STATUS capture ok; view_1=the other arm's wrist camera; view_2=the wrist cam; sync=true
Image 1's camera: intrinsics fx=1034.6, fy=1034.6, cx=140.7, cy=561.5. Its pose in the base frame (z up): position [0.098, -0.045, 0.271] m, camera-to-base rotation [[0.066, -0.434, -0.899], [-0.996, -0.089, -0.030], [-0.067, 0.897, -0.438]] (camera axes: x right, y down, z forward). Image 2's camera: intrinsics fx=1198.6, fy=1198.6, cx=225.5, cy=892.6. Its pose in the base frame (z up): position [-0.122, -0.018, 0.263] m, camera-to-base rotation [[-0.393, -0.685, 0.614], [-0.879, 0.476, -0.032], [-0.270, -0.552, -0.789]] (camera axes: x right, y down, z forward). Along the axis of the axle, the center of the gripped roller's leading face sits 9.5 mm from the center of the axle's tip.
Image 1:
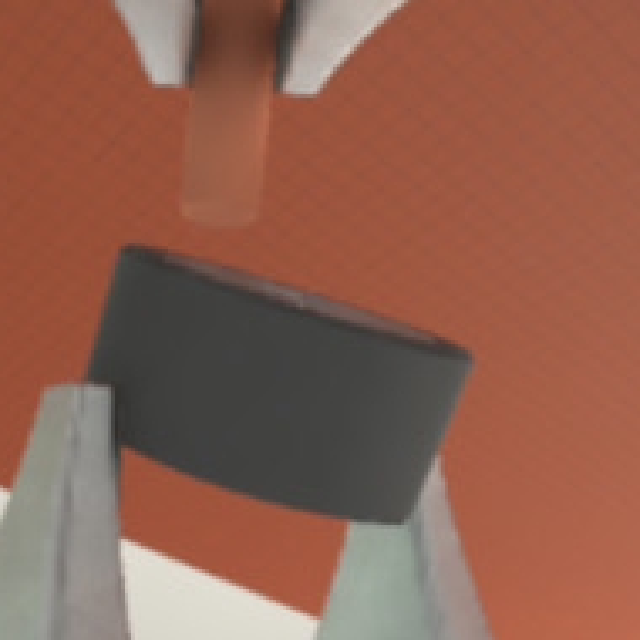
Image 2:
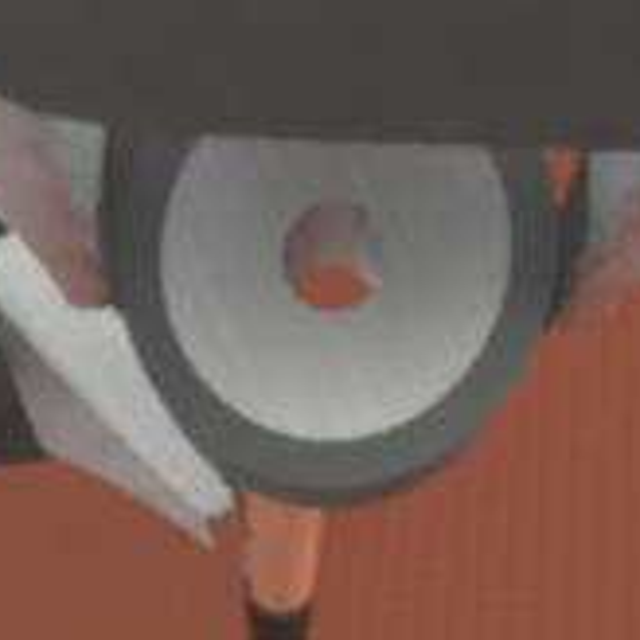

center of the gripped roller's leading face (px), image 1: [297, 295]
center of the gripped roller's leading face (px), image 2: [331, 312]
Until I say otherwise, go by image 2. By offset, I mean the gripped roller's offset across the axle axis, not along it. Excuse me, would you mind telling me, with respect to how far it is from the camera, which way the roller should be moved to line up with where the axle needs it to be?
Nearer the camera
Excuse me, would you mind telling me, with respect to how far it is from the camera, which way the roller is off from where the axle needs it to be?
Too far from the camera
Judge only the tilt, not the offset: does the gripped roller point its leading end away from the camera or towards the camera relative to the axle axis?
away
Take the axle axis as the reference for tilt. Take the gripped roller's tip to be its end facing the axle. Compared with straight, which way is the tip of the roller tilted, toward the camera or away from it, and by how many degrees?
Away from the camera, 18°
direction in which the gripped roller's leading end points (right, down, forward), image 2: [0.07, -0.19, 0.98]
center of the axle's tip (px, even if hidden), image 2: [286, 445]
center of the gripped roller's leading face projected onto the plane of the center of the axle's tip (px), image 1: [305, 213]
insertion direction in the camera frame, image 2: [0.03, 0.12, 0.99]
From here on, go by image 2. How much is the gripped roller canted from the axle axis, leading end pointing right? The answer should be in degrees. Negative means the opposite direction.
1
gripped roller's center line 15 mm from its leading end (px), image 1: [257, 415]
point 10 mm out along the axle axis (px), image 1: [210, 301]
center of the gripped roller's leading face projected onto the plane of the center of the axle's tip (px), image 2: [327, 359]
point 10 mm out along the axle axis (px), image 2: [288, 402]
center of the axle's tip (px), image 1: [218, 220]
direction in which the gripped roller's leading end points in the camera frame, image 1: [0.28, -0.90, -0.33]
